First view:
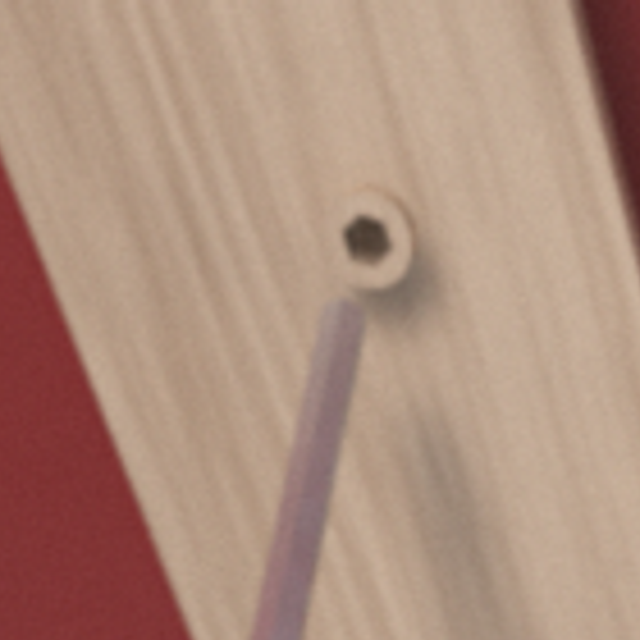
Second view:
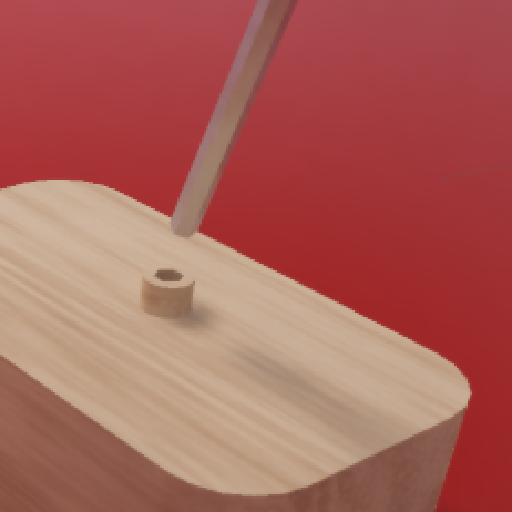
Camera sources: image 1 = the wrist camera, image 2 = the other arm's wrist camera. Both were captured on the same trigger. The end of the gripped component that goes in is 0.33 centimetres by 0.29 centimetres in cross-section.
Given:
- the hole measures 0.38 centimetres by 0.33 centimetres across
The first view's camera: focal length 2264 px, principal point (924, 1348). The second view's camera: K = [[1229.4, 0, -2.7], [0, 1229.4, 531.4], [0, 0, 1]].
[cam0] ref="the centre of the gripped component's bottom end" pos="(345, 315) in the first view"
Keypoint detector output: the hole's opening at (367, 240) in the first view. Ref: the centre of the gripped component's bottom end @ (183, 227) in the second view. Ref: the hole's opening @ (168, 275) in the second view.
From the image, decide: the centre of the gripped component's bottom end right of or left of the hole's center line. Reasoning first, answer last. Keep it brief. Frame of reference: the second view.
Tip at (183, 227), hole at (168, 275)
Gap along the axis ≈ 7.9 mm
Pushed straight in, it lands at (175, 290)
Its miss has a component of 8.3 px right
Scale that way ≈ 8.43 px/mm
Offset = 8.3 / 8.43 = 1.0 mm
Answer: Right

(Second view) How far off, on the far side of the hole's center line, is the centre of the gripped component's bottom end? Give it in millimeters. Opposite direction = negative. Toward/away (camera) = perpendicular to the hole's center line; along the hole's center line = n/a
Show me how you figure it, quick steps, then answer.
Tip at (183, 227), hole at (168, 275)
Gap along the axis ≈ 7.9 mm
Pushed straight in, it lands at (175, 290)
Its miss has a component of 14.3 px toward the camera
Scale that way ≈ 3.74 px/mm
Offset = 14.3 / 3.74 = 3.8 mm
Answer: -3.8

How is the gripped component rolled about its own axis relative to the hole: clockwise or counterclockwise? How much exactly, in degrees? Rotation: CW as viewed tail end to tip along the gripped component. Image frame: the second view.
Clockwise, 19°

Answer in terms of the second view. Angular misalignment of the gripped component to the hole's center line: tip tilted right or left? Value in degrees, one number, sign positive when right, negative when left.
-10

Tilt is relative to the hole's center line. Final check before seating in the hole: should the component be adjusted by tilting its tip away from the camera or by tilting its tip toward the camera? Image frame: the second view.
It should be adjusted by tilting its tip 28° toward the camera.
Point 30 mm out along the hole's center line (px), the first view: (320, 312)
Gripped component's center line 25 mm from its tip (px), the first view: (290, 572)
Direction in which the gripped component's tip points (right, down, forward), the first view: [0.03, -0.89, 0.46]
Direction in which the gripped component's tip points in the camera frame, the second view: [-0.12, 0.38, 0.92]
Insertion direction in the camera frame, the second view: [-0.03, 0.79, 0.61]
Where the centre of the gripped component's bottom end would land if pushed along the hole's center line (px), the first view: (356, 296)

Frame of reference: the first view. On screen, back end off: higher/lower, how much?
Lower, 29°
